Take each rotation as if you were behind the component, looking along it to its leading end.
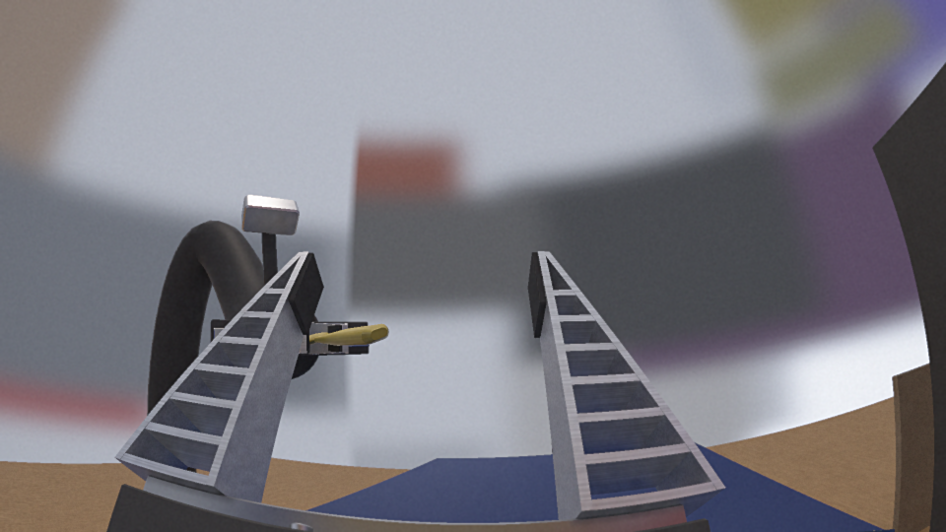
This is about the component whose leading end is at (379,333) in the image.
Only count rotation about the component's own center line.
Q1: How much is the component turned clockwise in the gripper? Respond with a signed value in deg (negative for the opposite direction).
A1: +18
